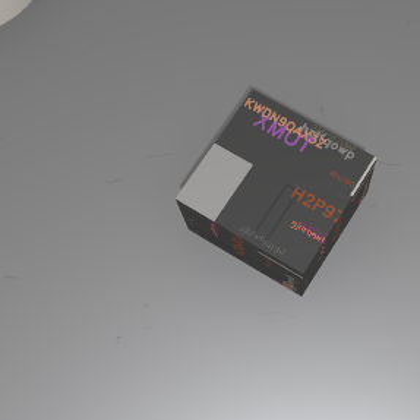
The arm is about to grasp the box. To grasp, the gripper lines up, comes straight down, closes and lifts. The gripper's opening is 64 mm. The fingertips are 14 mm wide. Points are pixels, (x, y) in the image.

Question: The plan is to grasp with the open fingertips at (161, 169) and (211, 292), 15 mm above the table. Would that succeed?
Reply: No
